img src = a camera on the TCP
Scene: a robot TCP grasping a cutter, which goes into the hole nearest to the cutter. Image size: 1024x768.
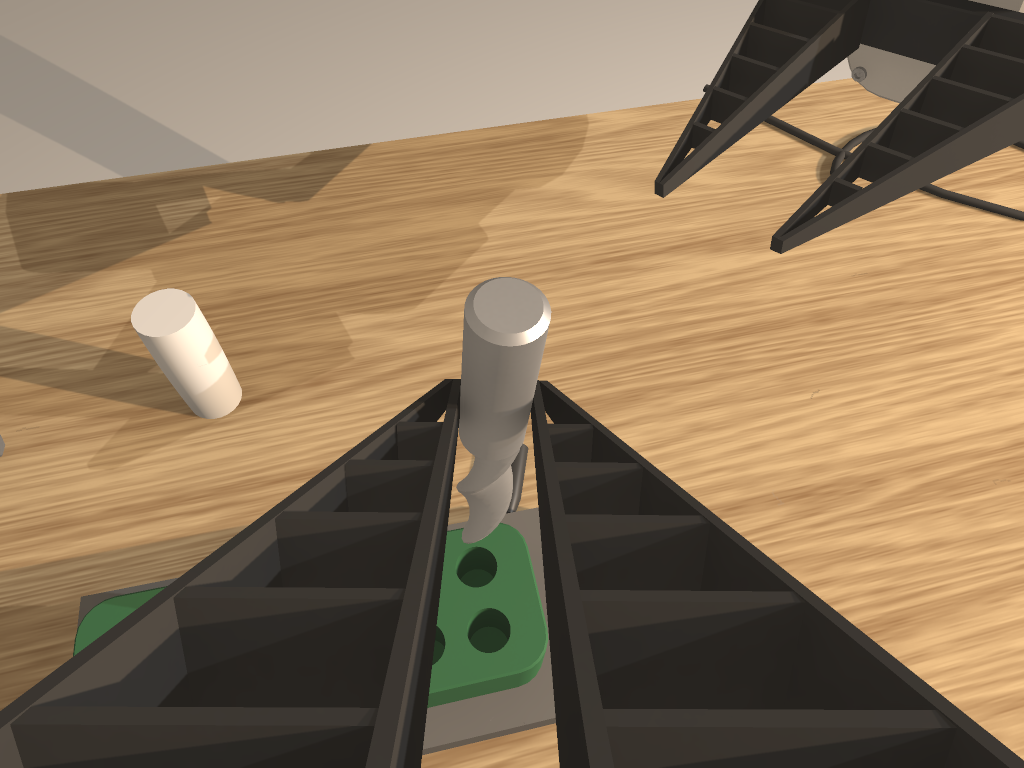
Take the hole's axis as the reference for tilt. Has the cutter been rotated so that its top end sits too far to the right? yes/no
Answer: yes

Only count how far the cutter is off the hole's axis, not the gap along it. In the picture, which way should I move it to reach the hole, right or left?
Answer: left

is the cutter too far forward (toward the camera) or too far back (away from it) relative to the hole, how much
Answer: too far forward, 5 mm

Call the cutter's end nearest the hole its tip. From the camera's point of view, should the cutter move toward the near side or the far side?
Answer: Toward the far side.

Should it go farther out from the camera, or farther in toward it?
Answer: Farther out from the camera, 5 mm.

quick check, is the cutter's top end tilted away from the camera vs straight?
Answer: no
